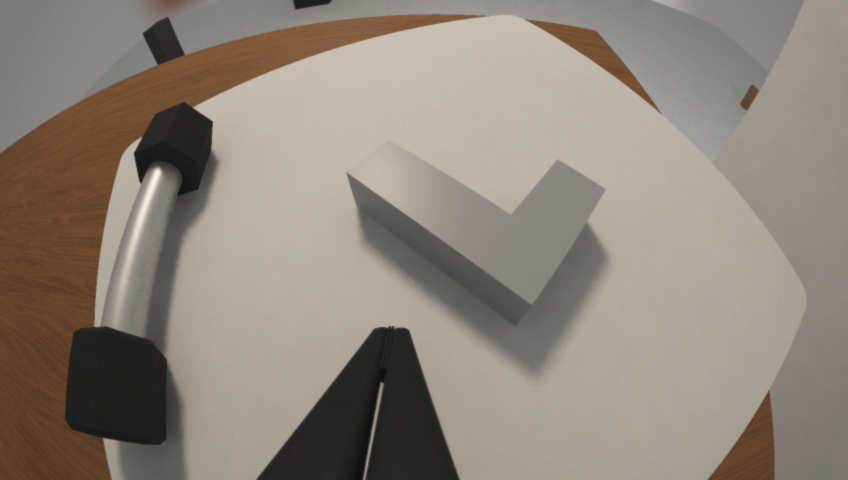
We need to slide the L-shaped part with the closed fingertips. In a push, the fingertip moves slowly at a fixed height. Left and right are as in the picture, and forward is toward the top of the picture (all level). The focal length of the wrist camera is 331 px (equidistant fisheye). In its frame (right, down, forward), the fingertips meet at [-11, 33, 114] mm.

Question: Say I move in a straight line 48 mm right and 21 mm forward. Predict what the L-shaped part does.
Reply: It slides, and turns counterclockwise by about 15° (seen from above).

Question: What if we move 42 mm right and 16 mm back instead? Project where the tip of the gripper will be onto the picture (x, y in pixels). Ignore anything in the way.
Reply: [513, 373]

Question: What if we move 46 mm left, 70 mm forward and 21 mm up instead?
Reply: [291, 155]

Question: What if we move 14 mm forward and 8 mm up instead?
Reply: [390, 289]

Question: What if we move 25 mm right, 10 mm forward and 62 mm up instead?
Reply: [483, 196]

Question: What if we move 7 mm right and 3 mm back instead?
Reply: [410, 339]
